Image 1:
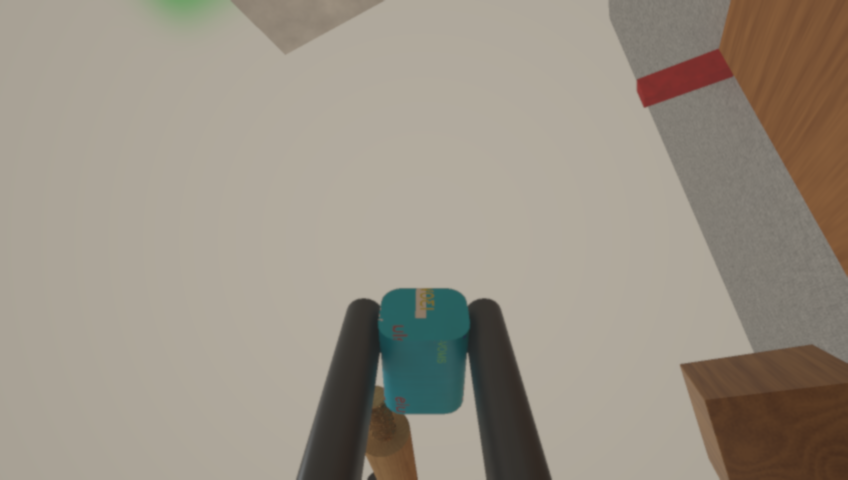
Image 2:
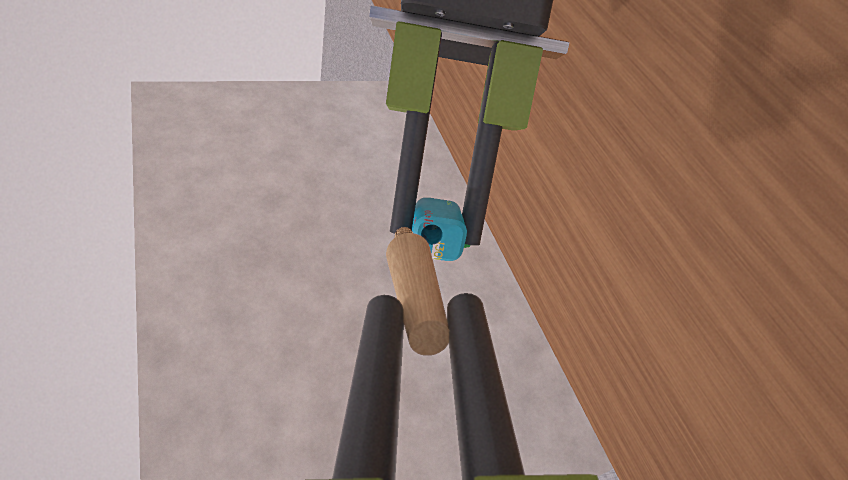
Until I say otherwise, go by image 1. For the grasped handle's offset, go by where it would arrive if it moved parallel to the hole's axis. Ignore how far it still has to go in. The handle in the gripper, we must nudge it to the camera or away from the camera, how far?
To the camera, 3 mm.
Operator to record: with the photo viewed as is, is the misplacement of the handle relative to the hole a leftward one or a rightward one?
Leftward
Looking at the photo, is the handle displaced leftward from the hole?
Yes
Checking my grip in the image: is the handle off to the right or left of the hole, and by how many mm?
Left, 14 mm
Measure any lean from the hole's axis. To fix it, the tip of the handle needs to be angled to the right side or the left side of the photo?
It needs to be angled to the right side.
